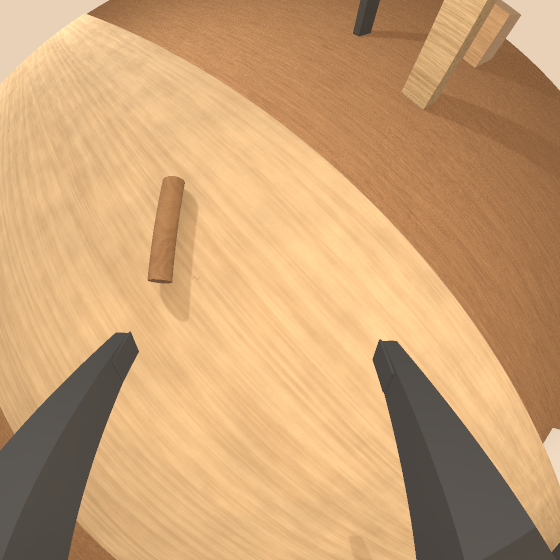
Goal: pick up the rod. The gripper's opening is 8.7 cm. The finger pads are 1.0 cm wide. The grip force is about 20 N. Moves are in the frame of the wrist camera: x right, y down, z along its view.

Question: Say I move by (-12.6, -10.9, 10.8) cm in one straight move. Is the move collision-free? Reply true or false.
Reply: true

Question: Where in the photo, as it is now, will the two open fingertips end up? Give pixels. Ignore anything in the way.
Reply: (88, 188) and (167, 177)

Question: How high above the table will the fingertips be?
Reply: 3.5 cm

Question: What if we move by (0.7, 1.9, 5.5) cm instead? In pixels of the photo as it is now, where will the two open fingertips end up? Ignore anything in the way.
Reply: (196, 353) and (351, 356)

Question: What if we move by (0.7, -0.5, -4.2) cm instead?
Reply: (71, 357) and (466, 368)

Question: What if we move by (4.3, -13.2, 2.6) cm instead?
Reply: (259, 74) and (413, 91)

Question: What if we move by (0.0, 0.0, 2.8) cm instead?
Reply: (165, 329) and (354, 334)
